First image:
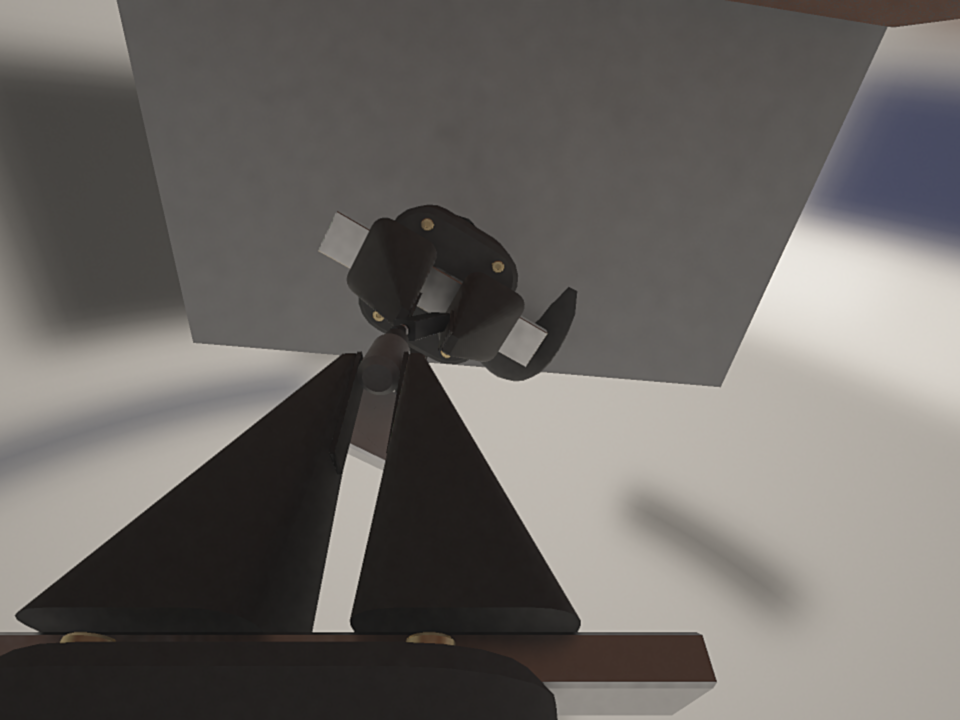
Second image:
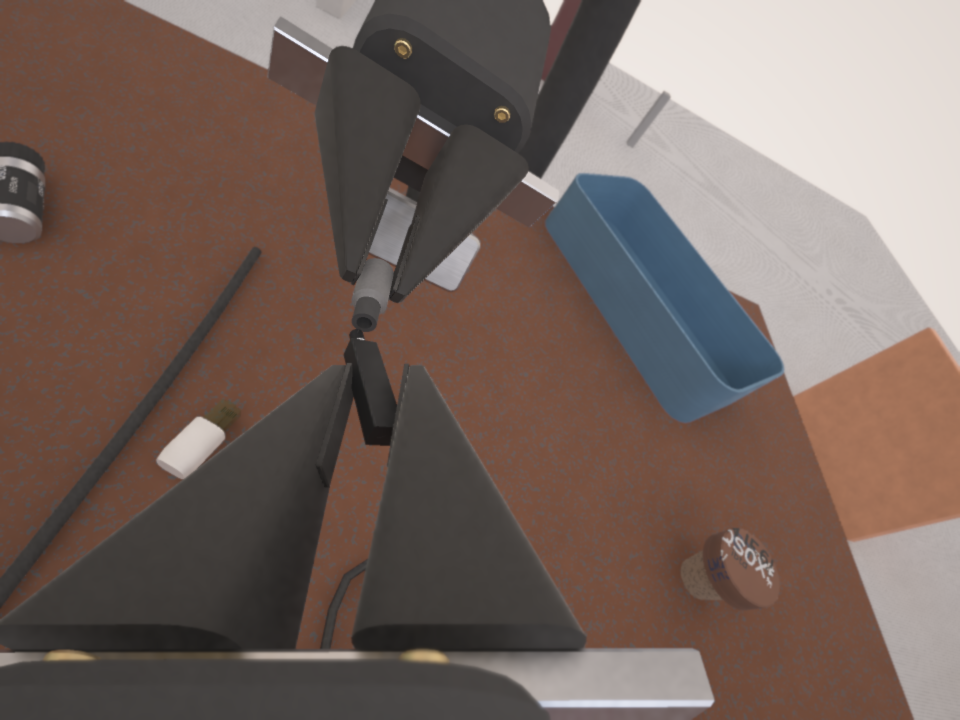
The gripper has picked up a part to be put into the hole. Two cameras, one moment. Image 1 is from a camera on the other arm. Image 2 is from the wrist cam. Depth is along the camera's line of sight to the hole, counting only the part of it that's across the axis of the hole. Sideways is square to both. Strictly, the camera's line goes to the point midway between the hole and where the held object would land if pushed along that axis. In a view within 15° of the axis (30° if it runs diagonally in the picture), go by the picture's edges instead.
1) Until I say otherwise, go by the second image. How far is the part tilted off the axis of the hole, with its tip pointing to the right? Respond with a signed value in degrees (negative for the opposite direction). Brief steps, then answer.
Tip at (356, 334)
30 mm back along its center line: (381, 423)
If it were straight, that would be at (329, 432)
The difference has a component of 47.6 px to the right
At about 4.93 px/mm, that's 47.6 / 4.93 = 9.7 mm
Its rear end leans asin(9.7 / 30) = 19° that way, so its tip points to the left
=> -19
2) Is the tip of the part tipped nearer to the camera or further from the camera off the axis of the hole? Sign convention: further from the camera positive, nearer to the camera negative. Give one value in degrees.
9
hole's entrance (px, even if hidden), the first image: (396, 340)
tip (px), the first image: (394, 332)
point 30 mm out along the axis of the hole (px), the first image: (411, 308)
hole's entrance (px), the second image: (364, 322)
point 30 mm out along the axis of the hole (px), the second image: (340, 415)
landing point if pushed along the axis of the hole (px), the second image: (359, 322)
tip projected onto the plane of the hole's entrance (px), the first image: (391, 338)
